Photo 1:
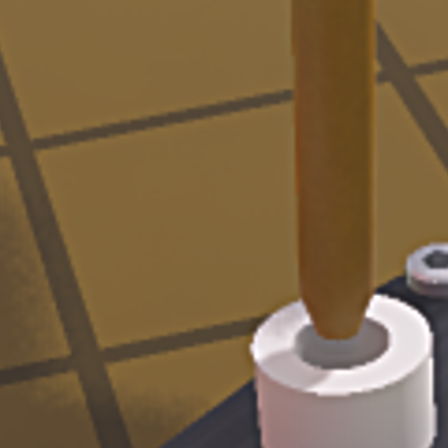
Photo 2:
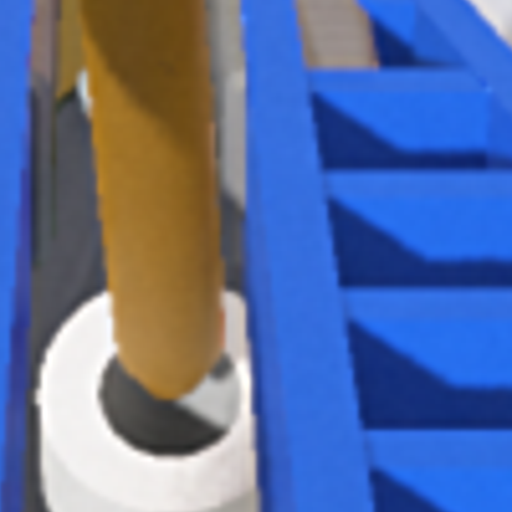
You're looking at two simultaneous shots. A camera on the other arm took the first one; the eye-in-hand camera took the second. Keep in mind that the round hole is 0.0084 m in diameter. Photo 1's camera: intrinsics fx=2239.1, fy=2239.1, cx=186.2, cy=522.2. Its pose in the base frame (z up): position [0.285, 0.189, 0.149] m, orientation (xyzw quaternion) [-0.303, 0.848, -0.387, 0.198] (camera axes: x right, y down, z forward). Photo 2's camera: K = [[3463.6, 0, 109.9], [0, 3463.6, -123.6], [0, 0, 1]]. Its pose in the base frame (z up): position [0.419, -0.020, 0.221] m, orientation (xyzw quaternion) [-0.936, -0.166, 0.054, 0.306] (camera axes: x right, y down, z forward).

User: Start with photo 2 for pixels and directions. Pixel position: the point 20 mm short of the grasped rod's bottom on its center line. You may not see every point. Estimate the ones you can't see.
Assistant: [158, 188]
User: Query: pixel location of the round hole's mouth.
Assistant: [170, 393]
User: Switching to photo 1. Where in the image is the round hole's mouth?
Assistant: [341, 341]
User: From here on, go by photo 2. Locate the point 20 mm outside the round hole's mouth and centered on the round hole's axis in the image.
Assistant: [175, 215]
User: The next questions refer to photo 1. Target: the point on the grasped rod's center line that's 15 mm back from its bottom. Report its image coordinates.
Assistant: [334, 172]
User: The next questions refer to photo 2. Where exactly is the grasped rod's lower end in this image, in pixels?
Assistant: [171, 368]
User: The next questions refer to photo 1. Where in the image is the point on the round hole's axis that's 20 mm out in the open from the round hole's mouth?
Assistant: [326, 132]
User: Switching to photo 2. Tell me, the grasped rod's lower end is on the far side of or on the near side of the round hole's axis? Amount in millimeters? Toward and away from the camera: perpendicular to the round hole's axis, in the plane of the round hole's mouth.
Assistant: 1 mm to the far side
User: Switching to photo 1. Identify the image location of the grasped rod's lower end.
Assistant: [337, 327]
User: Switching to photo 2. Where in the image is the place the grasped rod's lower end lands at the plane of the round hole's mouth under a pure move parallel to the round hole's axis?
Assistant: [171, 384]
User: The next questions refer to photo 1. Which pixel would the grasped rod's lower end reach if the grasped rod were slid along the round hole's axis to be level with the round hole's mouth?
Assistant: [338, 345]
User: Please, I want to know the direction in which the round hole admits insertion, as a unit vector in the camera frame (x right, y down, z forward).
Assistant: [0.10, 0.78, 0.62]
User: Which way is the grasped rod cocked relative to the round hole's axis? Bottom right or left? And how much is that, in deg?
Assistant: 3° left
